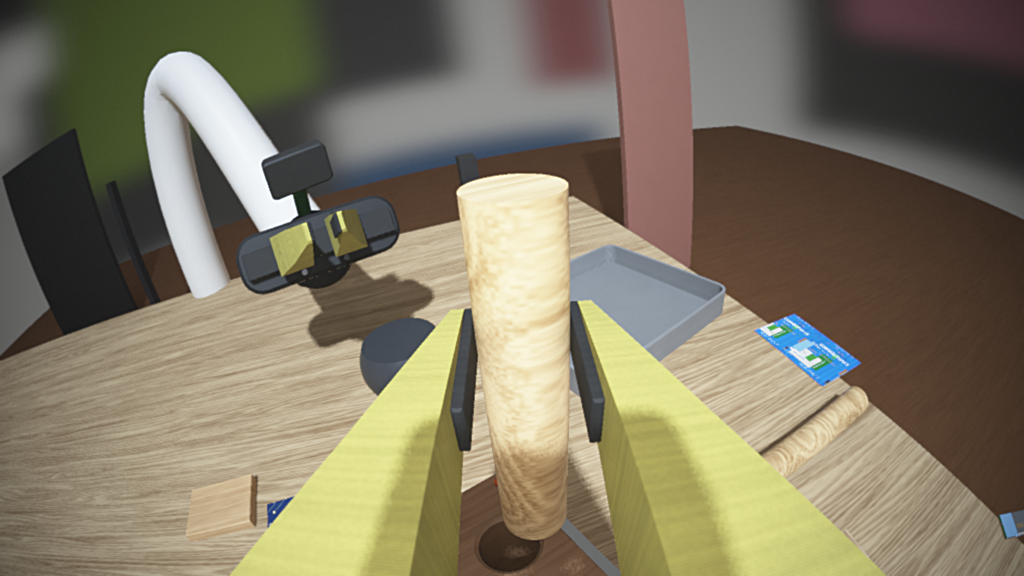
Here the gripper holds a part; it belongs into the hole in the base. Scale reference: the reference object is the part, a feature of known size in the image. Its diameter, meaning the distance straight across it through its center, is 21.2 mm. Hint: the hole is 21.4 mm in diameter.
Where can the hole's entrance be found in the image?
(508, 543)

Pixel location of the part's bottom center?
(534, 513)

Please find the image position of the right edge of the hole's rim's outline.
(539, 536)

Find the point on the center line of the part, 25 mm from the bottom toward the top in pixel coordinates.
(531, 469)

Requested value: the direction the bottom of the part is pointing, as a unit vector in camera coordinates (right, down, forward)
[0.07, 0.88, 0.47]

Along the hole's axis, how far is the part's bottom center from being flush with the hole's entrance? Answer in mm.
9 mm

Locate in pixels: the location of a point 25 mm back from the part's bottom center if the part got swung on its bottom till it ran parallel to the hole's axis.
(526, 469)

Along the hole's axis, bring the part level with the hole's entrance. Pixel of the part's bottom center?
(536, 525)

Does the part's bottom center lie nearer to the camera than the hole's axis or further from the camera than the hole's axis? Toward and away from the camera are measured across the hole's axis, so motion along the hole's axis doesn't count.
Further

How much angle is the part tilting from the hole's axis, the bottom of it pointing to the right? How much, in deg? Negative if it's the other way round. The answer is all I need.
-3

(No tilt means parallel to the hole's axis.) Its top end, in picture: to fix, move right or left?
left

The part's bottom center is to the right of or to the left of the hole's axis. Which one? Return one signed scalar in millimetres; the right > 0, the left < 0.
+11

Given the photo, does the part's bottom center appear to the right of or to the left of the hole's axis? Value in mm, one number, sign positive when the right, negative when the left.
+11

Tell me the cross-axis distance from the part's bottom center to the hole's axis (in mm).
12
